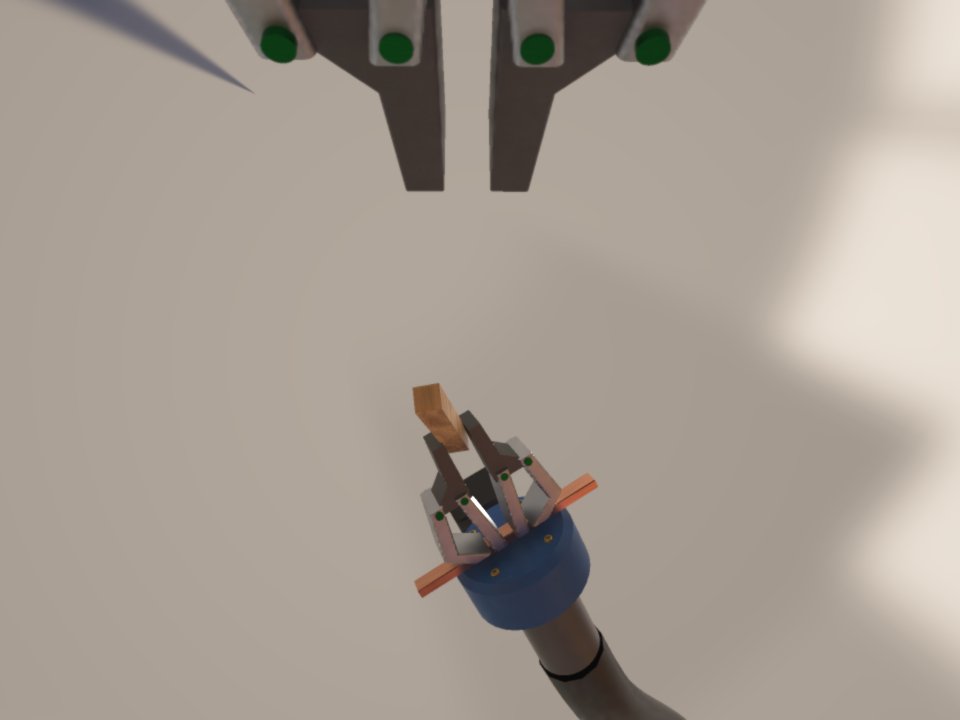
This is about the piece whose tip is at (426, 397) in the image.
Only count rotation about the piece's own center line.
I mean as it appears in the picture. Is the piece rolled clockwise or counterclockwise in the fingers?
clockwise
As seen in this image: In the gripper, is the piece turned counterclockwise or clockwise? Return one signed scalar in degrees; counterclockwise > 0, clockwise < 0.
-23.2
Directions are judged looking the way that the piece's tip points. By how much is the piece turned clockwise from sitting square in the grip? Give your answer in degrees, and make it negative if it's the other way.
-23.2
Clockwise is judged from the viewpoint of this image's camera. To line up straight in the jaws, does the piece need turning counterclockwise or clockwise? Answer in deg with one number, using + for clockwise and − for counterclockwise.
-23.2
